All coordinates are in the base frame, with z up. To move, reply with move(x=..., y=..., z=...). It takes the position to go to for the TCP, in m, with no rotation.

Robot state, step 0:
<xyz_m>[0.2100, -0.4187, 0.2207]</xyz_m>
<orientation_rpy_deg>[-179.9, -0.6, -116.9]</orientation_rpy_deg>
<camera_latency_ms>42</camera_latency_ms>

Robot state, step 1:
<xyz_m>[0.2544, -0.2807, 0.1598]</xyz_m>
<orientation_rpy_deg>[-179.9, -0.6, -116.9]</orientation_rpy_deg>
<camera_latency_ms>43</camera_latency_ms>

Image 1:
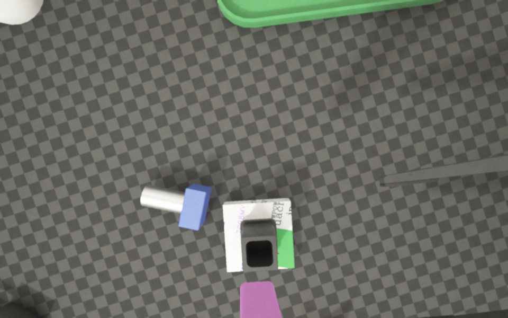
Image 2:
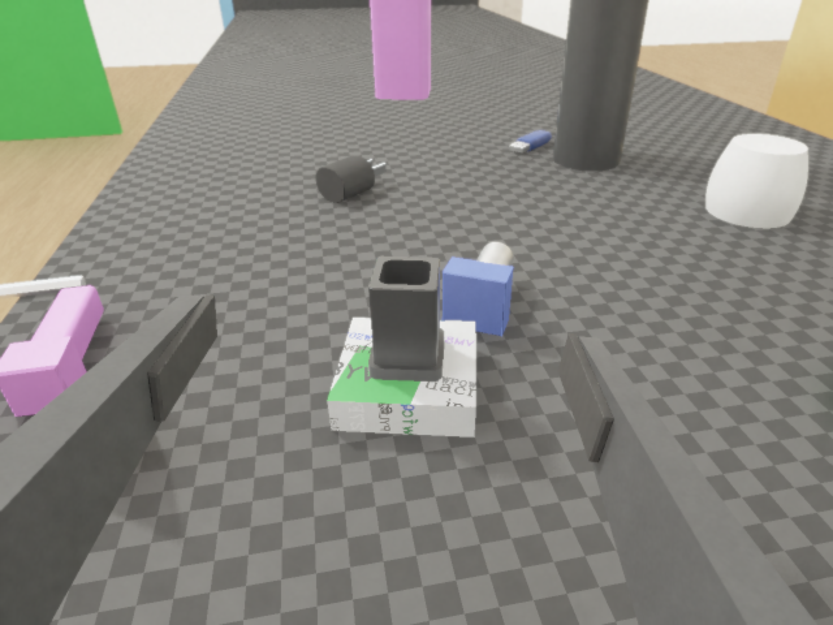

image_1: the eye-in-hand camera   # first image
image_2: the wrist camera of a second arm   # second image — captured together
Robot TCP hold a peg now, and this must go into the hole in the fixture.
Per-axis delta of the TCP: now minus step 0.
[0.0444, 0.1380, -0.0609]

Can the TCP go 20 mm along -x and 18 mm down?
move(x=0.2344, y=-0.2807, z=0.1418)
